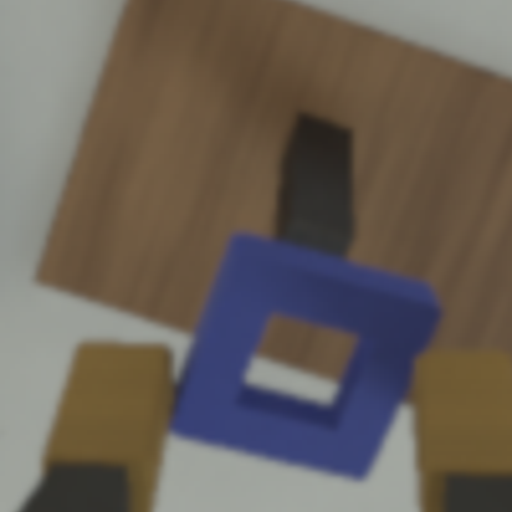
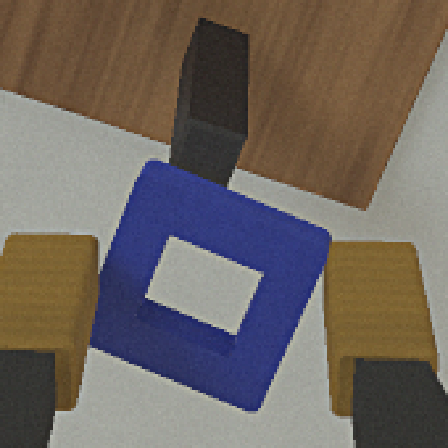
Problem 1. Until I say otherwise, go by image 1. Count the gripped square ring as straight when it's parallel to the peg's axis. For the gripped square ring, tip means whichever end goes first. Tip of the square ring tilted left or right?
Left

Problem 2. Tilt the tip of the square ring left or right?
Right

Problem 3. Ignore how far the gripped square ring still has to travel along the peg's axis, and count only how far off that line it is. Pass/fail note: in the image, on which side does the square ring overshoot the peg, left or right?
Left

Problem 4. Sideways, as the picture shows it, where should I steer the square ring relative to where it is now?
Further right

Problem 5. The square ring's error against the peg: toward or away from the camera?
Toward

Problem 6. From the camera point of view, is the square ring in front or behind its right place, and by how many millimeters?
In front, 2 mm

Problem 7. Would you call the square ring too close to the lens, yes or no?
Yes

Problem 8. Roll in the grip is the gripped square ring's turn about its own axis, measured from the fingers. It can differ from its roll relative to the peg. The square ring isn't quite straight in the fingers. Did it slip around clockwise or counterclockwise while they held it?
It slipped around clockwise, 19.4 degrees.
